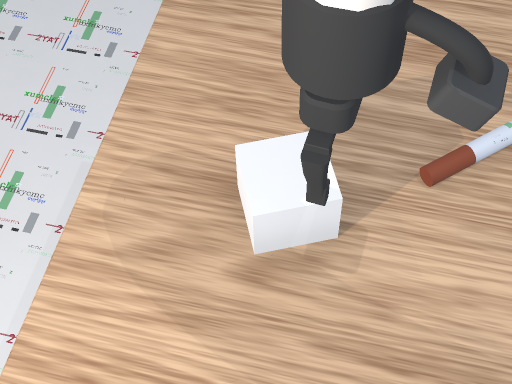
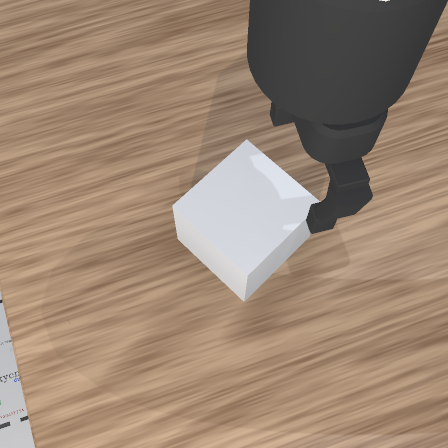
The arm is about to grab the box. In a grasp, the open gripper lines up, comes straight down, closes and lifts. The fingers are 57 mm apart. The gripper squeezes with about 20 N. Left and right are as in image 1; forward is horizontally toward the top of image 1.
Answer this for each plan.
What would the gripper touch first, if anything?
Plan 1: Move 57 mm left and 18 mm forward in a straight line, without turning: Nothing
